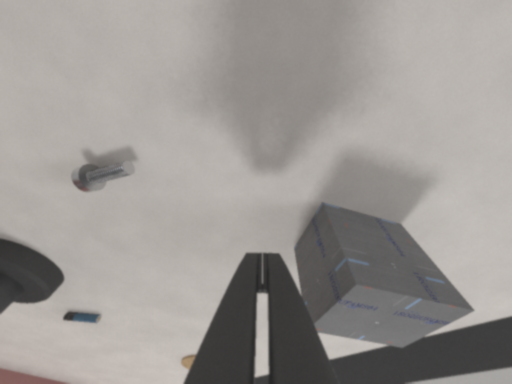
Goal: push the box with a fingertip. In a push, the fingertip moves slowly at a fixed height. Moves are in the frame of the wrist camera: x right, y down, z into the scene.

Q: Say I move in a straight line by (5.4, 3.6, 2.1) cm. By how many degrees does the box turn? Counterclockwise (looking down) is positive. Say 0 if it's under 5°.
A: 21

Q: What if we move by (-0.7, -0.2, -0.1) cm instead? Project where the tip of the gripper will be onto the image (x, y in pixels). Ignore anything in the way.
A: (250, 252)
